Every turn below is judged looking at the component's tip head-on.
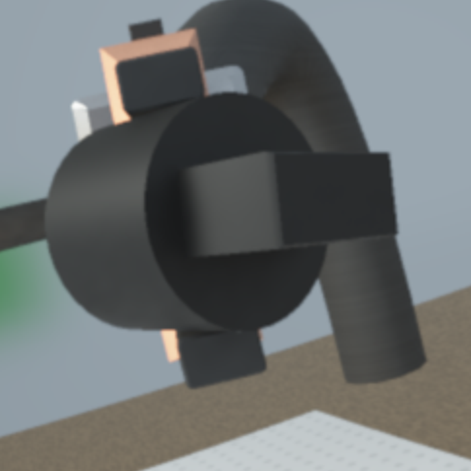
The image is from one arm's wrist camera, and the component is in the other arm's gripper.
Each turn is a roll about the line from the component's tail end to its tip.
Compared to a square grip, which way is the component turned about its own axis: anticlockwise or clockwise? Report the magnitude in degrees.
Clockwise, 9 degrees
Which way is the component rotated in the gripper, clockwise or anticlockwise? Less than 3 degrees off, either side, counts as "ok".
Clockwise
